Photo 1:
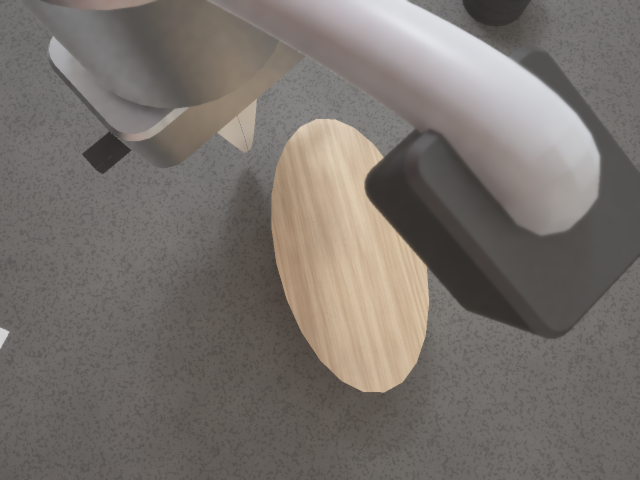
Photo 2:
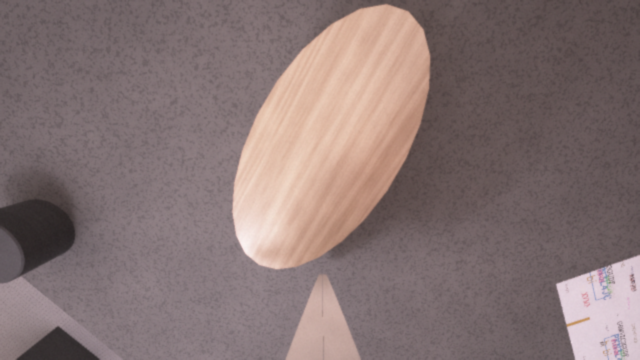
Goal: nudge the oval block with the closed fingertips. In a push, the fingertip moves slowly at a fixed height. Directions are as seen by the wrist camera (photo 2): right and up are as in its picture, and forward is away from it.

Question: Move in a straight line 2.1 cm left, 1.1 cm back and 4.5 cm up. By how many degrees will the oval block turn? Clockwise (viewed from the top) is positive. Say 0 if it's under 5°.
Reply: 13

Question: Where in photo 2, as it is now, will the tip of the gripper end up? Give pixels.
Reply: [292, 218]

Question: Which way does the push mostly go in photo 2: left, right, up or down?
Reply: up

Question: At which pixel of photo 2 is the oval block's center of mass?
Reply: [324, 149]
